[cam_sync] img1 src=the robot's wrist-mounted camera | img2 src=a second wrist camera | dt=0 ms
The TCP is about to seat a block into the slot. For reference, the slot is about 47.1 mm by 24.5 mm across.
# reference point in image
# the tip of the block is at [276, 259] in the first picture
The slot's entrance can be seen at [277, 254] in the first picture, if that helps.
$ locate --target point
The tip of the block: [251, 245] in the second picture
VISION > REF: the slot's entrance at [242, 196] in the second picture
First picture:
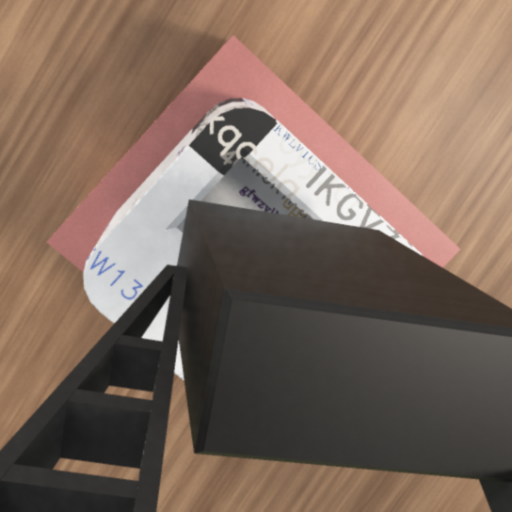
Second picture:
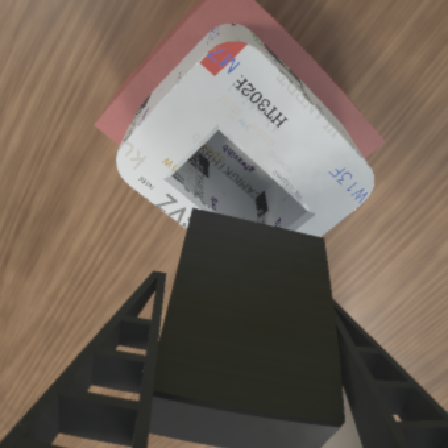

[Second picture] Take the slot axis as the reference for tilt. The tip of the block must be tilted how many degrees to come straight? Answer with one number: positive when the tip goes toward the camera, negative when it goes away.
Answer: -2°
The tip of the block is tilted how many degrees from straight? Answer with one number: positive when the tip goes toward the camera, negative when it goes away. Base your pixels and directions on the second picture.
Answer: +2°
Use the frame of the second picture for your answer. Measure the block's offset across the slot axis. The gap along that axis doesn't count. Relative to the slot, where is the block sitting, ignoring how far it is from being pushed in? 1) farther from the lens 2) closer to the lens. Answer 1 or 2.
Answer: 1
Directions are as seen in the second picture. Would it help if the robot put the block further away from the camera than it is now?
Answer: No
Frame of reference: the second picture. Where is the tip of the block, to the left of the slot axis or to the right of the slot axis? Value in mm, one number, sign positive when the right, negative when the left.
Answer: +1.7
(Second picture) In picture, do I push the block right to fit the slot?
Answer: No
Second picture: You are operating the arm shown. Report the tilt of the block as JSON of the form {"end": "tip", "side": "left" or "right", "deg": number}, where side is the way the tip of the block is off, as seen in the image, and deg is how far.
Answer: {"end": "tip", "side": "right", "deg": 6}
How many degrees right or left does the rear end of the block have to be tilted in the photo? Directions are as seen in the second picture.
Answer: 6° right.
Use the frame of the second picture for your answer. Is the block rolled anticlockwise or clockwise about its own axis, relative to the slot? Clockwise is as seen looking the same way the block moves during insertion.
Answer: Anticlockwise
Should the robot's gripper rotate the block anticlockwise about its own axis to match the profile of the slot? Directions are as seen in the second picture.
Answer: No
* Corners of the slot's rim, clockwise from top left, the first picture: [242, 157], [376, 278], [311, 345], [175, 229]
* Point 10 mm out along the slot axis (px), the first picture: [281, 266]
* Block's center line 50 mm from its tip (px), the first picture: [342, 343]
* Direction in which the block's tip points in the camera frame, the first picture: [-0.16, -0.12, 0.98]
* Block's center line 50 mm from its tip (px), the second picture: [242, 373]
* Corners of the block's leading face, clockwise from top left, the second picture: [195, 208], [320, 237], [301, 278], [185, 252]
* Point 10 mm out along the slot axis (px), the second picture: [243, 211]
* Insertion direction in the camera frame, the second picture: [0.01, -0.54, 0.84]
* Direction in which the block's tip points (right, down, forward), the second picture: [0.11, -0.57, 0.81]
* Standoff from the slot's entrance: 21.9 mm
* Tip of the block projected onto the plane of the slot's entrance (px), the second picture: [247, 209]
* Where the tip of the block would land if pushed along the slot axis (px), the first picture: [268, 233]
